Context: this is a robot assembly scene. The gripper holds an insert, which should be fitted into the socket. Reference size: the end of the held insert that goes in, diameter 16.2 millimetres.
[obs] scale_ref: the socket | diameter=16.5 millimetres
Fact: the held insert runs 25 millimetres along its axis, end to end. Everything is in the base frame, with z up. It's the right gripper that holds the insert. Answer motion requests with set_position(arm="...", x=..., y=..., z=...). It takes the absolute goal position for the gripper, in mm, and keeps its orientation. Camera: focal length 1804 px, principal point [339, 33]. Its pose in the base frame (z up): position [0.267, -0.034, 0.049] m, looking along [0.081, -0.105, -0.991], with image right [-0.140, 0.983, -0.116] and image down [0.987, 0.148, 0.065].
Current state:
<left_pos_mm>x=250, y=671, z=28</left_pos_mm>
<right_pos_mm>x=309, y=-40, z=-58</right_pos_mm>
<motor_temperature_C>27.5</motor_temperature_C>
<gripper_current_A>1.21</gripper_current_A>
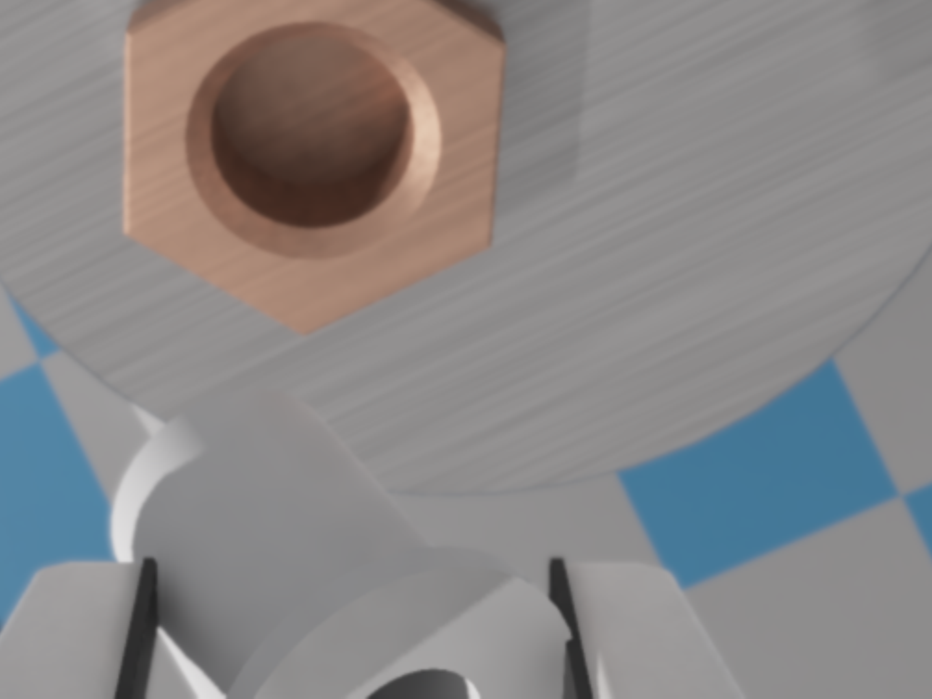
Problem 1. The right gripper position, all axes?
x=309, y=-40, z=-58
